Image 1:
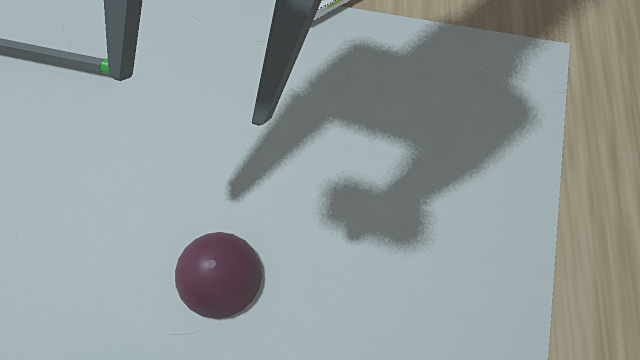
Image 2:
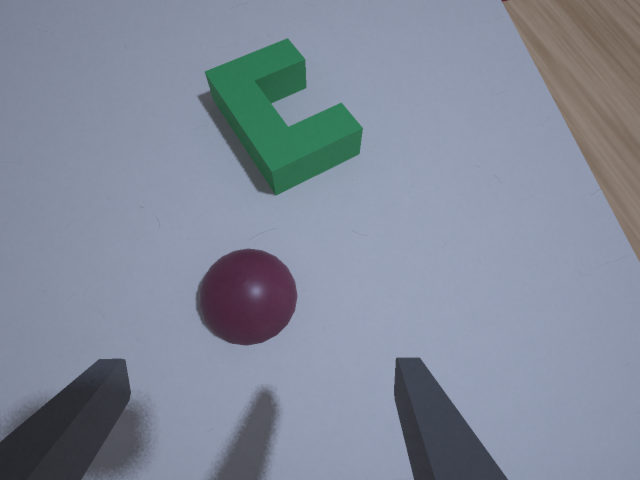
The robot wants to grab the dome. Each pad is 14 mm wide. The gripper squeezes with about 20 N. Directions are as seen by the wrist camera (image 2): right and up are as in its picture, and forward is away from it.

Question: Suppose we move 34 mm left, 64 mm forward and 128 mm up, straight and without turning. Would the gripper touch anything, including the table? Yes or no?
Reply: No

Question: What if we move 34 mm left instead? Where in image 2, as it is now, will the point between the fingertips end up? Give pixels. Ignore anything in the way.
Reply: [140, 375]

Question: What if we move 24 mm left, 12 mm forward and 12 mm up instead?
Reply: [189, 324]
